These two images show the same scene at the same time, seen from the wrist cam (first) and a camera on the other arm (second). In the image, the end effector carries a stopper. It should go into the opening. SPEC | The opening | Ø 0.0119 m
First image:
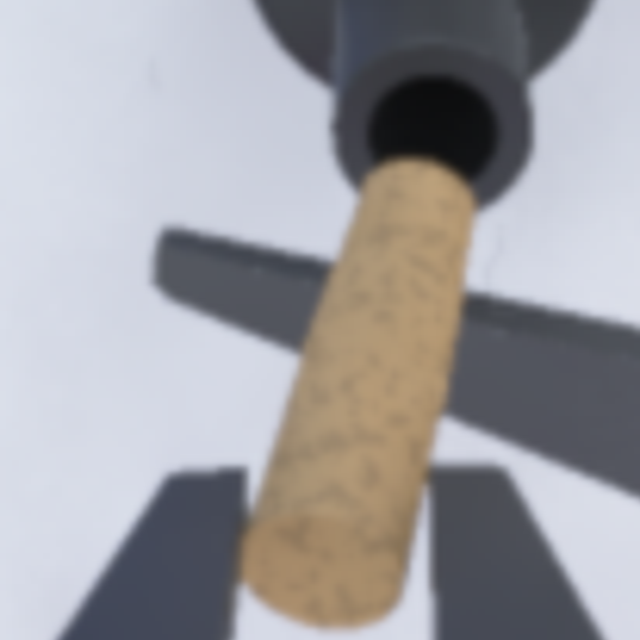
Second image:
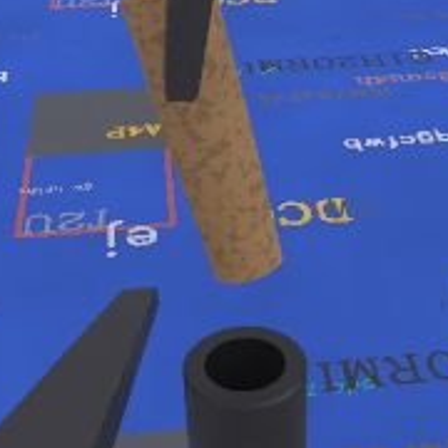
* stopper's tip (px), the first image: (417, 208)
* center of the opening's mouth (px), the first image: (433, 134)
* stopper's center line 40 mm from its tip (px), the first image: (321, 569)
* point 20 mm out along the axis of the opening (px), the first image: (437, 238)
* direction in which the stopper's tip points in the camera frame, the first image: [0.18, -0.63, 0.75]
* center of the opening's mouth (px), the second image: (245, 363)
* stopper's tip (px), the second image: (248, 265)
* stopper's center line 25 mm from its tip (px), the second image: (199, 100)
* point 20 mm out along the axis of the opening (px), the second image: (241, 252)
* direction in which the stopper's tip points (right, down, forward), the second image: [0.23, 0.90, 0.36]
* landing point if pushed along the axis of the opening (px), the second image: (250, 356)
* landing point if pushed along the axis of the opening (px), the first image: (415, 124)

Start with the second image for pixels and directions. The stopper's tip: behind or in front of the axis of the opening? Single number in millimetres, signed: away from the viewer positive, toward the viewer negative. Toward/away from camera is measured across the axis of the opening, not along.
1.7

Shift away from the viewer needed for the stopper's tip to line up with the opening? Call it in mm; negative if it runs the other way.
-1.7

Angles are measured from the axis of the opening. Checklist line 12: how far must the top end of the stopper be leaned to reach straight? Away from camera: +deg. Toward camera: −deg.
-10°

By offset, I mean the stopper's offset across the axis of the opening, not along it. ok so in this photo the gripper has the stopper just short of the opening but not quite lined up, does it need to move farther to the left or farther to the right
farther to the left

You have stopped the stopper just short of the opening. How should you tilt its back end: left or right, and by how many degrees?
Right, 13°

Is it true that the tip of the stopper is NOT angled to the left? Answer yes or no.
yes

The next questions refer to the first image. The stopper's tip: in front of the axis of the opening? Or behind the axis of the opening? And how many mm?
in front, 1.0 mm

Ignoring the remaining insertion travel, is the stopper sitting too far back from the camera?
No.
